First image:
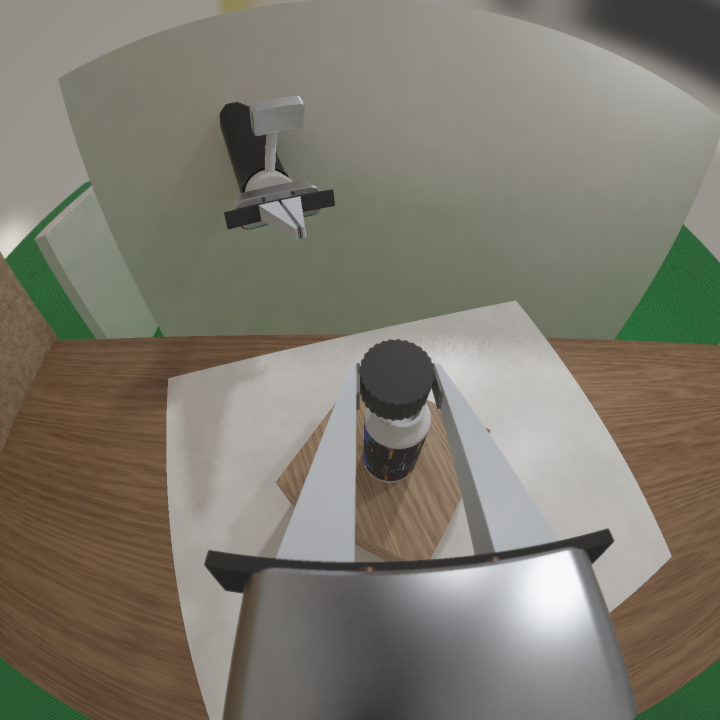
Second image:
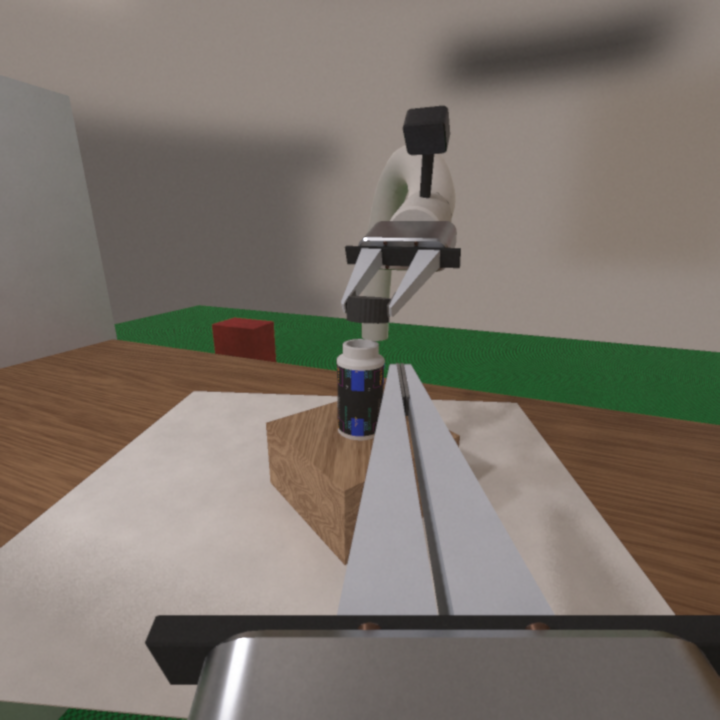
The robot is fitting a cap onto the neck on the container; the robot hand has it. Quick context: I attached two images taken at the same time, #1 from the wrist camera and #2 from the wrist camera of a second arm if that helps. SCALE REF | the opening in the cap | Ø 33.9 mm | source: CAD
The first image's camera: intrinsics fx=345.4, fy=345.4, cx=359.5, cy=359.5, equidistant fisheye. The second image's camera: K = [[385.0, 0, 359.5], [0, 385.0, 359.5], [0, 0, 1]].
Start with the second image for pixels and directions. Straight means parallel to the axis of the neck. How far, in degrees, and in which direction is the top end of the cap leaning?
2° to the right

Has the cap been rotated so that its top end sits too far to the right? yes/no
yes

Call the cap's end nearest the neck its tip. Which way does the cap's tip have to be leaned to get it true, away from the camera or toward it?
Away

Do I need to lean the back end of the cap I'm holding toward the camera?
Yes.

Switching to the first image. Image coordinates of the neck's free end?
(400, 404)

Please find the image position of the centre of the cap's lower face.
(394, 388)

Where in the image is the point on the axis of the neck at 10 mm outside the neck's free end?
(401, 395)

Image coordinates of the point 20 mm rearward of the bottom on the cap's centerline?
(397, 370)

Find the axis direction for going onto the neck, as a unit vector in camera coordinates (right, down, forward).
[0.00, 0.62, 0.78]

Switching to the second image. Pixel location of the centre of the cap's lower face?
(367, 320)

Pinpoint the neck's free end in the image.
(360, 343)

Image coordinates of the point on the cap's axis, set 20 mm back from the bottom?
(369, 298)

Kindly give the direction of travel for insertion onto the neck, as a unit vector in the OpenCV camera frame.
[-0.01, 0.95, 0.31]

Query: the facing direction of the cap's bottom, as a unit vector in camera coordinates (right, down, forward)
[-0.05, 0.98, 0.22]

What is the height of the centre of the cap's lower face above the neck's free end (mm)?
21.0 mm

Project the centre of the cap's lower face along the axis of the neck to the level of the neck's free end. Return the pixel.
(367, 343)

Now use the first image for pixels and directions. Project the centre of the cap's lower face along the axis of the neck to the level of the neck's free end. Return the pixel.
(391, 408)

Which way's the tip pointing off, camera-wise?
Away from the camera.

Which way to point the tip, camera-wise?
Toward the camera.
